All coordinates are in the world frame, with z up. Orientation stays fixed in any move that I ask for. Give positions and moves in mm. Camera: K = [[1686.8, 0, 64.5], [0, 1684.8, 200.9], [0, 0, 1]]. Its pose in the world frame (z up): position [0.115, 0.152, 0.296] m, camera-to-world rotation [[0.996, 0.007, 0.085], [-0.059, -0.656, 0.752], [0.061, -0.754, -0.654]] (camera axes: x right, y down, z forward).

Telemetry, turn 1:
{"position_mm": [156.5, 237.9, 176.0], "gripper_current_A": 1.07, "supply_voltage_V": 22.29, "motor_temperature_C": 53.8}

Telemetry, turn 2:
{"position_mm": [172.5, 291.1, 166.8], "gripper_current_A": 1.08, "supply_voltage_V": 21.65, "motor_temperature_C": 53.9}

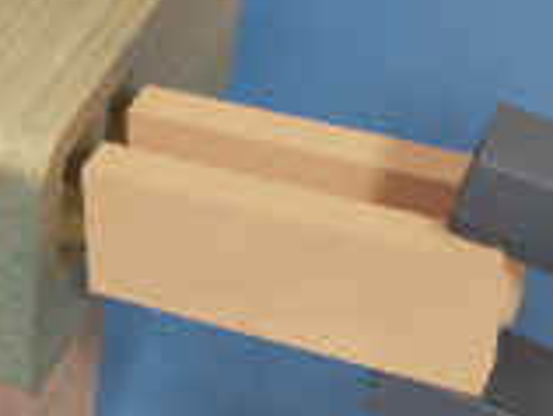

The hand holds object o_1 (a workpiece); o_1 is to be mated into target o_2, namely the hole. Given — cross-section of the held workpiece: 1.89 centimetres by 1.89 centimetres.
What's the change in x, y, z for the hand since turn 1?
[16.0, 53.2, -9.2]

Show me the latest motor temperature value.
53.9 C

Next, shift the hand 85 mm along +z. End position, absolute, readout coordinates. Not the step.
[172.5, 291.1, 251.8]
